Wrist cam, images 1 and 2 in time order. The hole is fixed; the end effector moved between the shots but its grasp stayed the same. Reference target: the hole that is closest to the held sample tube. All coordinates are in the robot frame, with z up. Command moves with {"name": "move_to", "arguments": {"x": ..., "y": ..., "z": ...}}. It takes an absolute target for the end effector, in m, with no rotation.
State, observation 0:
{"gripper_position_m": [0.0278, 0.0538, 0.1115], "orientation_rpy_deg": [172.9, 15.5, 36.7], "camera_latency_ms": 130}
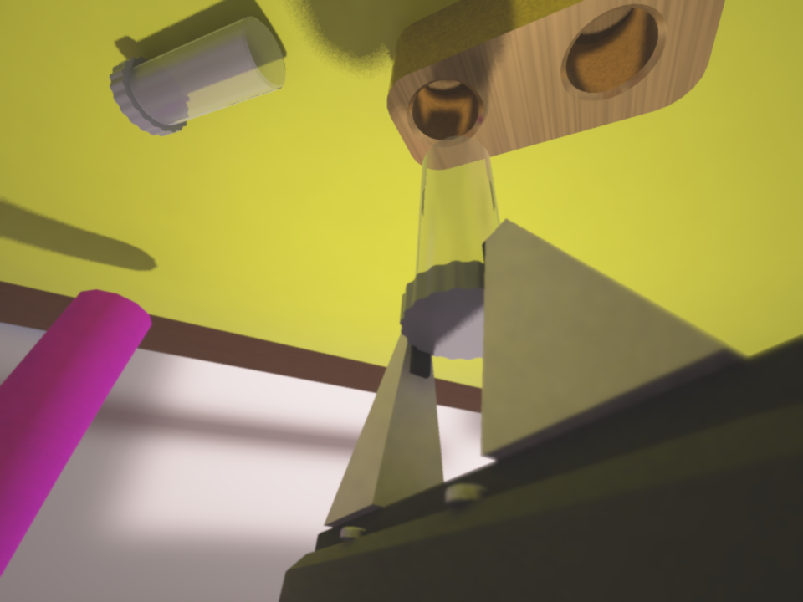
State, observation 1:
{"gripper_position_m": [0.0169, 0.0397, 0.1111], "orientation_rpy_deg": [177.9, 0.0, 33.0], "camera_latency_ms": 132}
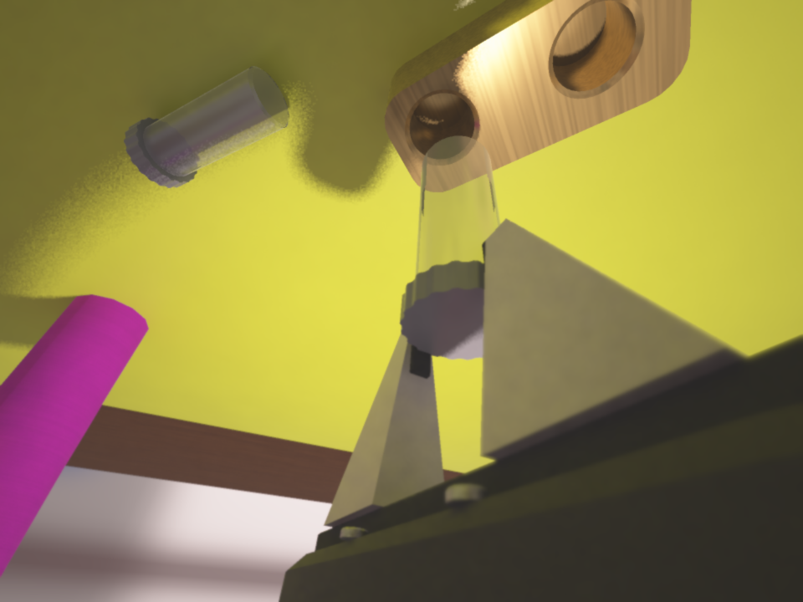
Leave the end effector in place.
{"name": "move_to", "arguments": {"x": 0.0169, "y": 0.0397, "z": 0.1111}}
